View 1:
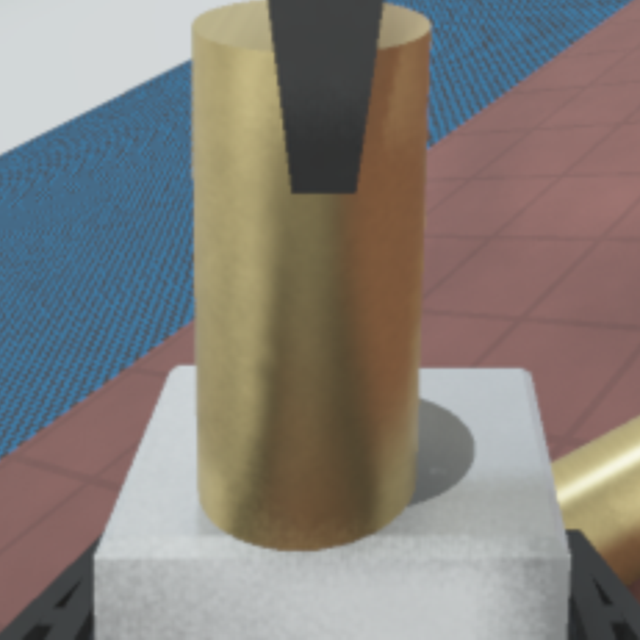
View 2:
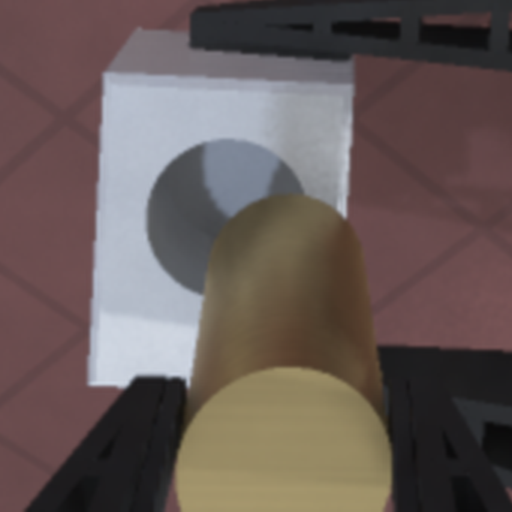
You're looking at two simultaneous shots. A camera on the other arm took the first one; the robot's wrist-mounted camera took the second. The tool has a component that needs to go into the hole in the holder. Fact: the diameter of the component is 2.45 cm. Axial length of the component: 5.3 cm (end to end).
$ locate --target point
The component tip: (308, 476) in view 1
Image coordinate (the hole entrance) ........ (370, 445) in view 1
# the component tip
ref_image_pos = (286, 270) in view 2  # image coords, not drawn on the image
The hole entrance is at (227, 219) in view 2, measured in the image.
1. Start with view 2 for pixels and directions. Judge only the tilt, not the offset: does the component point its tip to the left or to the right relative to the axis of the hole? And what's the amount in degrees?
Left, 3 degrees
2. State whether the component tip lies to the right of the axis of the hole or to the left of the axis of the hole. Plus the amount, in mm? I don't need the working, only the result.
Right, 11 mm
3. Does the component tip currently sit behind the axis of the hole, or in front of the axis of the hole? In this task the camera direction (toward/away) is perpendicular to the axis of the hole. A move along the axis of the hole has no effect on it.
Behind
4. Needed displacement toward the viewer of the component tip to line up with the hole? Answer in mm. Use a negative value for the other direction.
6
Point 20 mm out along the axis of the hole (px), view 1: (374, 290)
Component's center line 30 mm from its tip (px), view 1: (310, 227)
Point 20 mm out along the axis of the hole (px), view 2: (213, 274)
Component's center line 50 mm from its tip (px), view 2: (284, 458)
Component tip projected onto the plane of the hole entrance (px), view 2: (287, 264)
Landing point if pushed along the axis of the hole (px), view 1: (308, 494)
